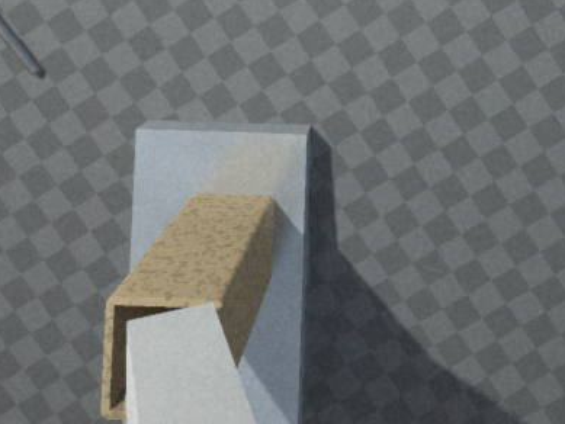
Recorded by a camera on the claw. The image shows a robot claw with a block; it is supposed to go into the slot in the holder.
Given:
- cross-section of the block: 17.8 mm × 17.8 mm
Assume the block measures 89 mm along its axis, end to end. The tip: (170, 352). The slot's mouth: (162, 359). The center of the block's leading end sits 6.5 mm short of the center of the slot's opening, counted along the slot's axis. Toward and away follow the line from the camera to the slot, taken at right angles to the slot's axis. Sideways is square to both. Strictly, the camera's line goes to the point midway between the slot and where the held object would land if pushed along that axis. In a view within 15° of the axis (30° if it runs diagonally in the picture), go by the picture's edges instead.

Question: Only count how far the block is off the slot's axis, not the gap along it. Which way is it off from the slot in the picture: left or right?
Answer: Right
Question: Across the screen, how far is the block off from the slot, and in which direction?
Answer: 0.8 mm to the right
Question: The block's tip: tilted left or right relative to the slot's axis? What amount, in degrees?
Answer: 22° left
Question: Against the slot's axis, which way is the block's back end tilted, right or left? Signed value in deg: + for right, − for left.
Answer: 22
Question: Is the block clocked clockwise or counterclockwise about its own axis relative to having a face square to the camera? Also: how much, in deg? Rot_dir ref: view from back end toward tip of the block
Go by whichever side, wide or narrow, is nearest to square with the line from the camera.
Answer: 12° clockwise
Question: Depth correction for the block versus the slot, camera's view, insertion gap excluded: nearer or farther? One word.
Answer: farther
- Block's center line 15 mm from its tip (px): (179, 394)
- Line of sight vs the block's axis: 30°
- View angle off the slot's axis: 34°
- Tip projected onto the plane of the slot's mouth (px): (179, 334)
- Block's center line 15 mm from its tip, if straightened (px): (144, 398)
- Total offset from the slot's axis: 6.6 mm
